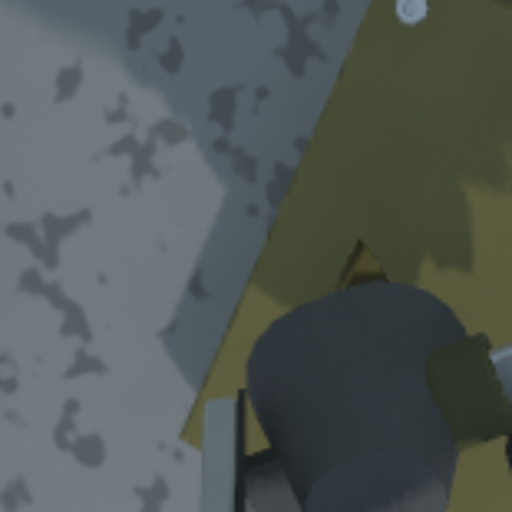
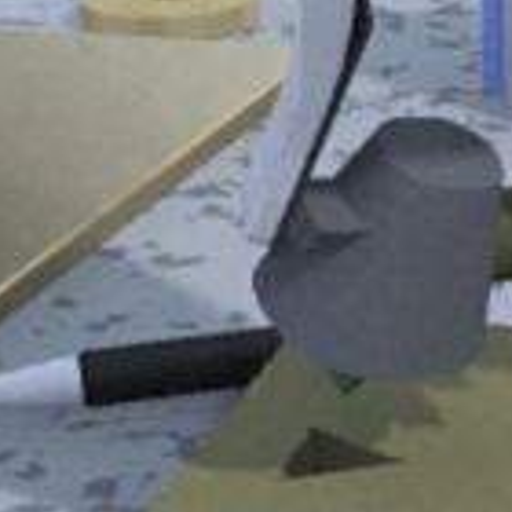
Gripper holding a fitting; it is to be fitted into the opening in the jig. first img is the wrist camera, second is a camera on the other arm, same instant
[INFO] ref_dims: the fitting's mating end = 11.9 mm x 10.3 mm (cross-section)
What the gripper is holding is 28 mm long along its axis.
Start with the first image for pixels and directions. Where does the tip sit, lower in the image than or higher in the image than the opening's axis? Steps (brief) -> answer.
Tip at [355, 336], opening at [365, 303]
Gap along the axis ≈ 11.4 mm
Pushed straight in, it lands at [380, 314]
Its miss has a component of 9.4 px toward the bottom of the picture
Scale that way ≈ 8.04 px/mm
Offset = 9.4 / 8.04 = 1.2 mm
=> Lower

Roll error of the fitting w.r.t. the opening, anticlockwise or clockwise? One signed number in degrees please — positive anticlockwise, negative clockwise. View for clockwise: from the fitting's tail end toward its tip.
45

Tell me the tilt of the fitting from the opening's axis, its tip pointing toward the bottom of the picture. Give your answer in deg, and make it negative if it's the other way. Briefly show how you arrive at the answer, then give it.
Tip at [355, 336]
20 mm back along its center line: [369, 449]
If it were straight, that would be at [303, 384]
The difference has a component of 64.2 px toward the bottom of the picture
At about 9.81 px/mm, that's 64.2 / 9.81 = 6.5 mm
Its tail end leans asin(6.5 / 20) = 19° that way, so its tip points toward the top of the picture
=> -19

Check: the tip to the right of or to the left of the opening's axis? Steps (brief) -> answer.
Tip at [355, 336], opening at [365, 303]
Gap along the axis ≈ 11.4 mm
Pushed straight in, it lands at [380, 314]
Its miss has a component of 15.1 px to the right
Scale that way ≈ 7.75 px/mm
Offset = 15.1 / 7.75 = 1.9 mm
=> Right

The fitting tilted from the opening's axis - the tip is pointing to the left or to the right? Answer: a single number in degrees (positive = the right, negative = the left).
-19

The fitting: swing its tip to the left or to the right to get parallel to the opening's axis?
Right
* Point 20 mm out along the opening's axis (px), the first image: [318, 343]
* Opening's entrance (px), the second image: [330, 455]
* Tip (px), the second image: [346, 359]
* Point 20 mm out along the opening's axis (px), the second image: [323, 282]
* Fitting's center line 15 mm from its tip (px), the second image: [395, 252]
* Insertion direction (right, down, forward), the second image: [0.01, 0.95, 0.30]
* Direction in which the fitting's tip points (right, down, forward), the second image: [-0.39, 0.78, 0.50]
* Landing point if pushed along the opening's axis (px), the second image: [350, 458]
